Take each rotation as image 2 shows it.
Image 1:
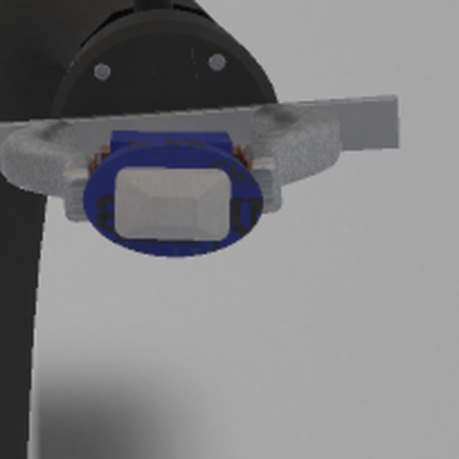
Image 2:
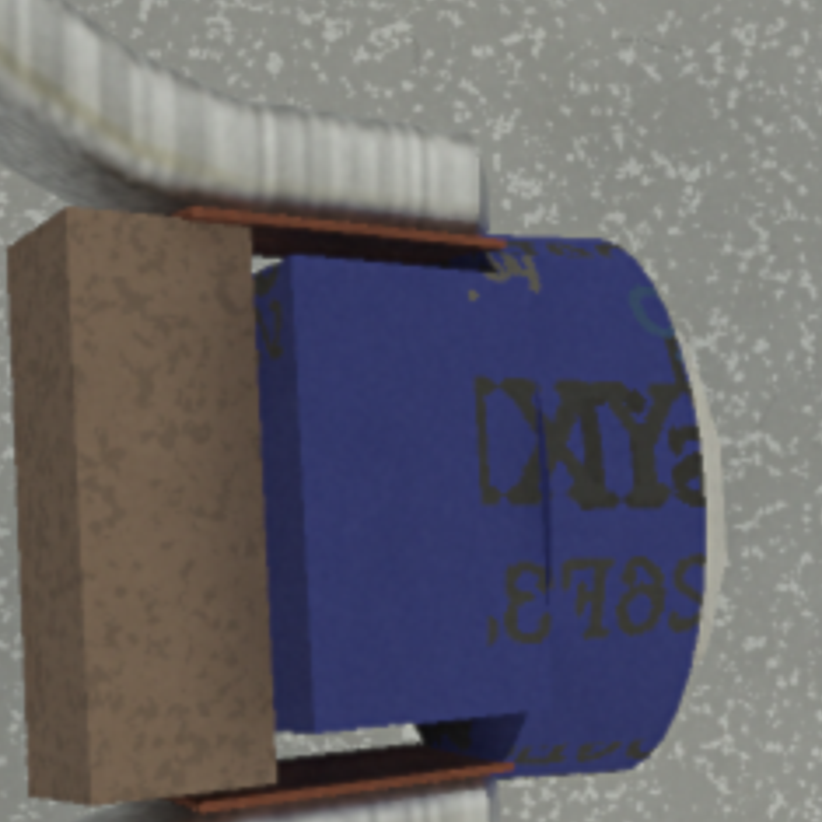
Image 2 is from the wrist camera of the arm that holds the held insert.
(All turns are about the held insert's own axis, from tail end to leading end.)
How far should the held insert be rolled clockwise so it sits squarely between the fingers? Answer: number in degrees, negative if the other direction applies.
5
